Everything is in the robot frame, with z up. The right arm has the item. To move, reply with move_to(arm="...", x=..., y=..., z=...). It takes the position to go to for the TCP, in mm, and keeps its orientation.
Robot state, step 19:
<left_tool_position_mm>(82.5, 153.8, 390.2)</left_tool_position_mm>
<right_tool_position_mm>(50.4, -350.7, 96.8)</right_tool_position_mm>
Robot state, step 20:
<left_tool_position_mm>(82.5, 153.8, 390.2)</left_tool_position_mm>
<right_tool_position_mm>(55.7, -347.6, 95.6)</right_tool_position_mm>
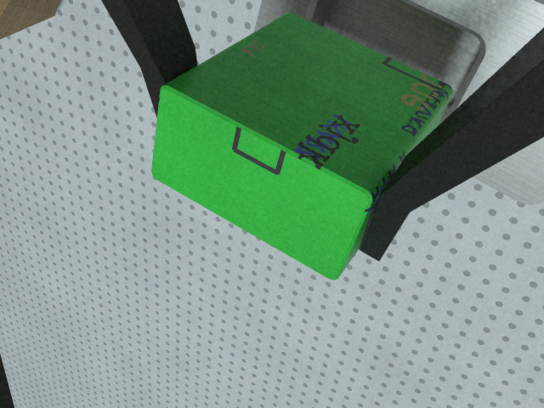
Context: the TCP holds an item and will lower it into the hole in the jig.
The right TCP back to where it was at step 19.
move_to(arm="right", x=50.4, y=-350.7, z=96.8)

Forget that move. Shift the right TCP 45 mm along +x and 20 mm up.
move_to(arm="right", x=100.7, y=-347.6, z=115.6)

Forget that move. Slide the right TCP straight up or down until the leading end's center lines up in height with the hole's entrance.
move_to(arm="right", x=55.7, y=-347.6, z=60.0)
